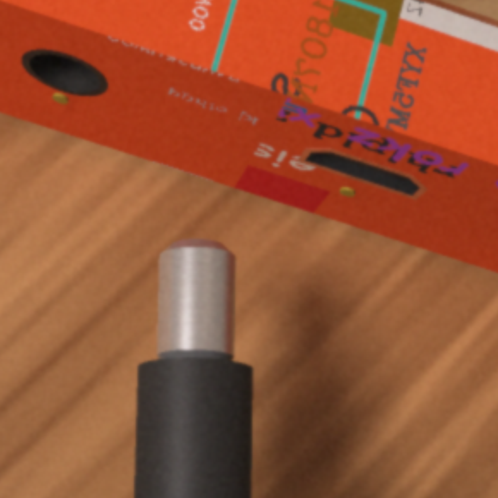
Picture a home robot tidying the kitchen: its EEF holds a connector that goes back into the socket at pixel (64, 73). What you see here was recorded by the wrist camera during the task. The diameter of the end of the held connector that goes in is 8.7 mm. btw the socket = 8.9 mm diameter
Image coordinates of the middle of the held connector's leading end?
(197, 246)

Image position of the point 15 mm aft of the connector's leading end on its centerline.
(195, 377)

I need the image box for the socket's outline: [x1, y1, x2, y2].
[29, 53, 100, 92]

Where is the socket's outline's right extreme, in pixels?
(100, 84)

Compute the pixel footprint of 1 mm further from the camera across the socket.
3.5

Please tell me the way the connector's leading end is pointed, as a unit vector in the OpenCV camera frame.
[0.02, -0.98, 0.18]

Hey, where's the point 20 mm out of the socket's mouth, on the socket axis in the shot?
(16, 223)

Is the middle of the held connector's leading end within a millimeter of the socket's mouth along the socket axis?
no

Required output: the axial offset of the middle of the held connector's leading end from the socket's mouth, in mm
19

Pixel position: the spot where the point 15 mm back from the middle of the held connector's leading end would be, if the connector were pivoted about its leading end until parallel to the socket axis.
(162, 370)

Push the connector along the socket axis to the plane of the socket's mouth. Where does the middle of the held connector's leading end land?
(239, 99)

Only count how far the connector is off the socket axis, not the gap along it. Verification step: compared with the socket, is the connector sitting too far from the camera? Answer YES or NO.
NO

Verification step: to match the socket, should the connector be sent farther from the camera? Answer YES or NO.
YES

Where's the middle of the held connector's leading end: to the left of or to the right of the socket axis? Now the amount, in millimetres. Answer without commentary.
21 mm right

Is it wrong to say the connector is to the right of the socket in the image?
No

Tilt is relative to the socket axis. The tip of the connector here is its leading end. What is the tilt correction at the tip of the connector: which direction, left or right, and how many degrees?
Right, 14°

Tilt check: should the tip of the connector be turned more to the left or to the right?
right
